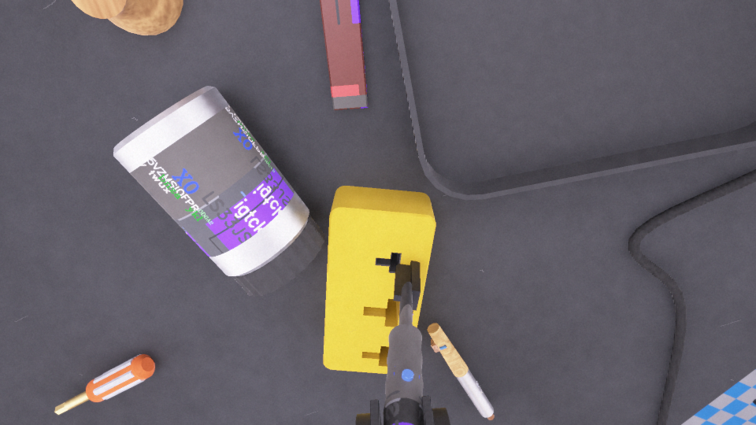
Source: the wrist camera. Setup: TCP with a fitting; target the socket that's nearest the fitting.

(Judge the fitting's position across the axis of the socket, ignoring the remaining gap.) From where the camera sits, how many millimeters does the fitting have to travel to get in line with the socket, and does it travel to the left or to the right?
8.7 mm, to the left
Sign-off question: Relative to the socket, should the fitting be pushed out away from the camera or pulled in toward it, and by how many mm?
In toward the camera, 2.1 mm
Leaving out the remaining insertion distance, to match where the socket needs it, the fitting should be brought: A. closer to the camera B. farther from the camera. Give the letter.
A
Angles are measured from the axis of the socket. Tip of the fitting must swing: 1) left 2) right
1
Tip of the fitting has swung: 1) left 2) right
2
